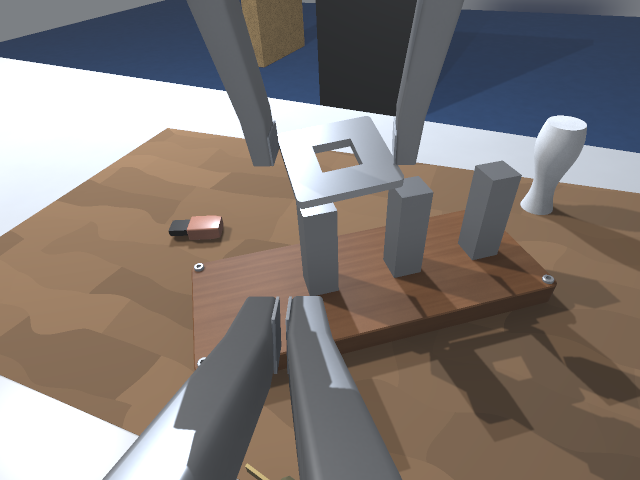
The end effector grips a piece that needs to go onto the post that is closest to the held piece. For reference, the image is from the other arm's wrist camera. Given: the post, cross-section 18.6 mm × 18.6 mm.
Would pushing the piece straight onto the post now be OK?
No. Swing the piece's back end 13 degrees away from the camera, pivoting on its leading end. Shift the piece 11.6 mm left and 7.8 mm away from the camera. Then guide it straight on.
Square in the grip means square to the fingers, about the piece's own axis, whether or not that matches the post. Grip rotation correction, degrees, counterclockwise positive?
-20°
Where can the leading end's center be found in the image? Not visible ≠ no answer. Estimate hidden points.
[336, 162]
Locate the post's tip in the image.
[315, 204]
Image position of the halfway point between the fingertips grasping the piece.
[333, 156]
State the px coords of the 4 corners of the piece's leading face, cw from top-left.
[277, 141], [368, 123], [404, 186], [298, 210]
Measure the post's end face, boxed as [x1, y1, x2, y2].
[295, 192, 337, 217]
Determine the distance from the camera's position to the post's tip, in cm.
22.0 cm
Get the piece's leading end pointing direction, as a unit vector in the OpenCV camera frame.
[0.04, 0.61, 0.79]
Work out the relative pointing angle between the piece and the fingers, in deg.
10 degrees
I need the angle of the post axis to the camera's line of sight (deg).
56 degrees
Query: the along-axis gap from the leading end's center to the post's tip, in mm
28.9 mm
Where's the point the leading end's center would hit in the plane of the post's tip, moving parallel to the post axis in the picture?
[337, 211]
